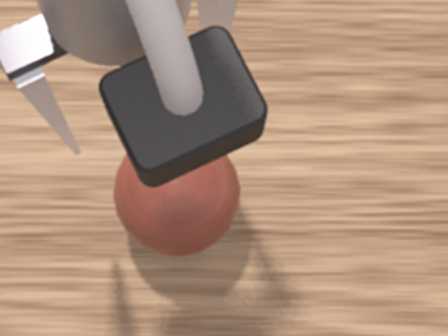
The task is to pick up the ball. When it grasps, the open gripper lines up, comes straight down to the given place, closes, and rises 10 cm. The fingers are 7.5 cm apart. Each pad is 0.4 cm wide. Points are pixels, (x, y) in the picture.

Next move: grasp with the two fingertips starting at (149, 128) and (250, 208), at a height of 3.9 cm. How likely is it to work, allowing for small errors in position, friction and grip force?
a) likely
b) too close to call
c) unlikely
b
